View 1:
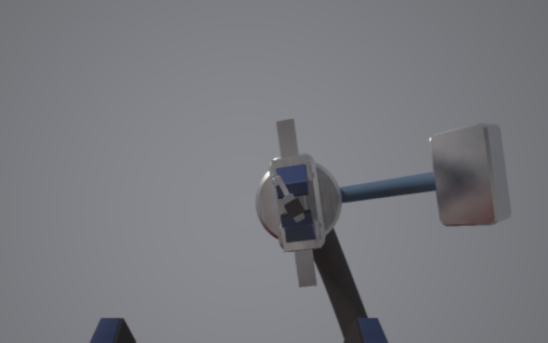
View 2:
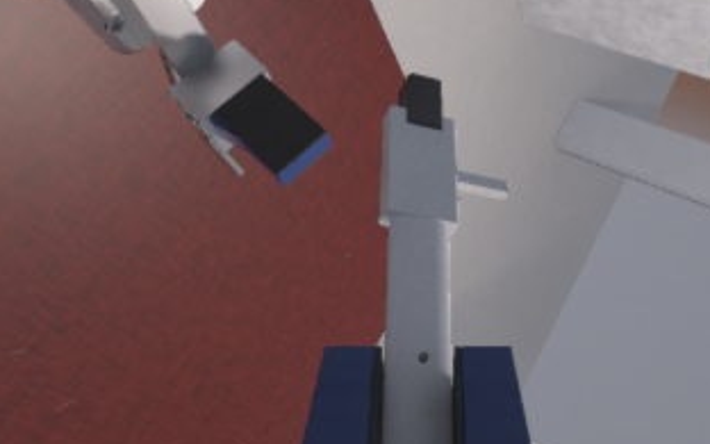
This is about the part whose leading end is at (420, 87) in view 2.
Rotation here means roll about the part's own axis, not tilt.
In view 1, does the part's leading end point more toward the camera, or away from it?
toward

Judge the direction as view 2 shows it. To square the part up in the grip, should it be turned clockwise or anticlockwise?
anticlockwise

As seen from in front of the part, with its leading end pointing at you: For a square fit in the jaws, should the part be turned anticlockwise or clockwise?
clockwise

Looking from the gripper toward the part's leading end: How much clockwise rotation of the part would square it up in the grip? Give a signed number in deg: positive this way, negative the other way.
-20

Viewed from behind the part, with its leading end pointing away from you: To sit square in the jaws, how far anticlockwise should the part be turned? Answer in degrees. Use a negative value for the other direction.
20

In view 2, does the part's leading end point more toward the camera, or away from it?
away
